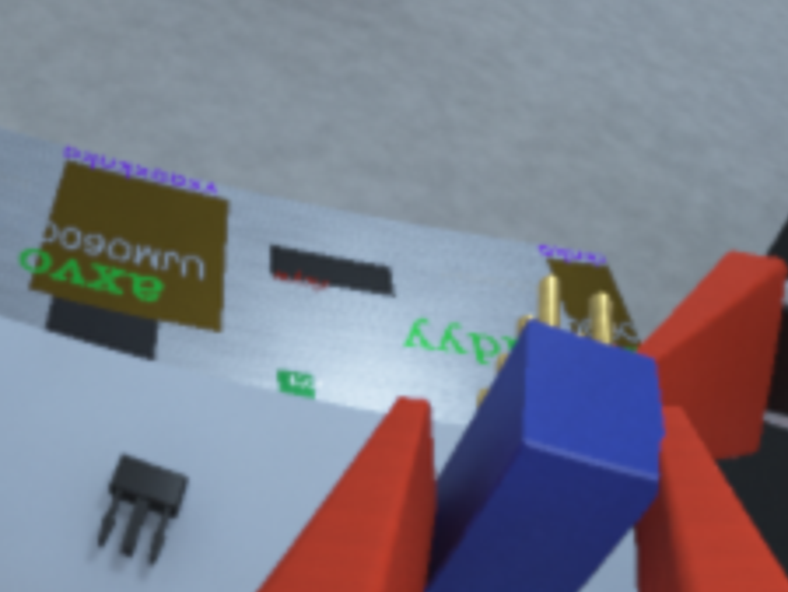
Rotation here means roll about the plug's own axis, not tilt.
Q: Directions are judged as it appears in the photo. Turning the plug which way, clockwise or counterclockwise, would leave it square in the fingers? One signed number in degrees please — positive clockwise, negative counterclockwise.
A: -22
